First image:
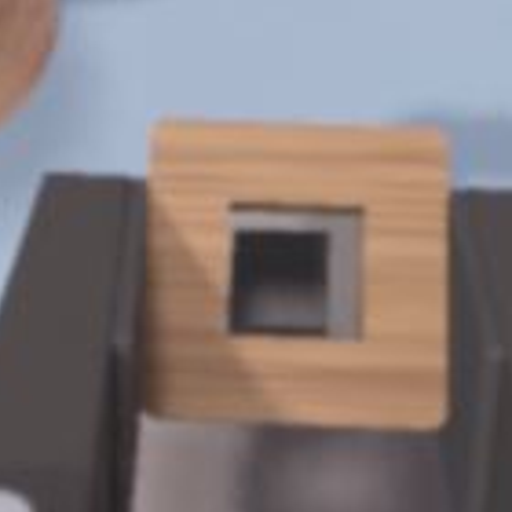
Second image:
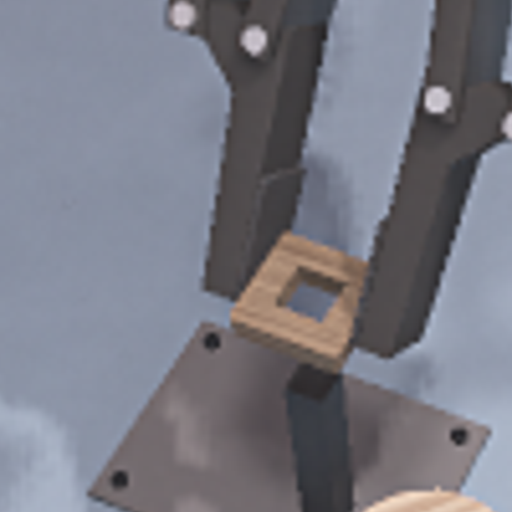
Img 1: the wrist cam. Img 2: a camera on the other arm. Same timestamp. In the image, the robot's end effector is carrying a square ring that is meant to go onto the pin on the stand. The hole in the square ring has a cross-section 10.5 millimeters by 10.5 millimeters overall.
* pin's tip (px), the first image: (281, 277)
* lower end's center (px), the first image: (291, 278)
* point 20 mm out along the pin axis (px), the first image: (291, 244)
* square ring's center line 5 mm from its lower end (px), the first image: (295, 270)
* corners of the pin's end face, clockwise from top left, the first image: (233, 228), (330, 230), (329, 327), (231, 324)
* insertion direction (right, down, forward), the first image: [0.03, 0.22, 0.97]
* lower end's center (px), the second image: (312, 311)
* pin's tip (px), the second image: (313, 379)
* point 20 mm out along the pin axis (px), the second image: (306, 318)
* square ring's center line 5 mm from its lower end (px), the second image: (310, 294)
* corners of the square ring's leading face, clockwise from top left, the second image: (287, 249), (392, 288), (338, 375), (230, 334)
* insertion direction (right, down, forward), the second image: [0.02, 0.54, 0.84]
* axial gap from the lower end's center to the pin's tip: 19.2 mm
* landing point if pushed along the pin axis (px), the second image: (318, 369)
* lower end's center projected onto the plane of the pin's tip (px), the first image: (282, 306)
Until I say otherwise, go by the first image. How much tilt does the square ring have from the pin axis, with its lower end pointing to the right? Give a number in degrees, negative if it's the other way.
0
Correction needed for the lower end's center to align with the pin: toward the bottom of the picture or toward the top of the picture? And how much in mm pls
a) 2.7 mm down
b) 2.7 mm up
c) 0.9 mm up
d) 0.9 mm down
b
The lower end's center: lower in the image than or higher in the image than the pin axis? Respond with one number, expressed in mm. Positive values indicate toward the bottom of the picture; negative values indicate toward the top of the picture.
2.7
